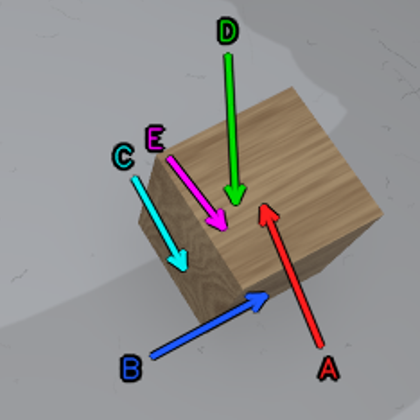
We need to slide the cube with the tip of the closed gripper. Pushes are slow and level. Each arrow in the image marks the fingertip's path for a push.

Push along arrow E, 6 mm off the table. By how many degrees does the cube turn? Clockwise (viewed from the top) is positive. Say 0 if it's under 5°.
0
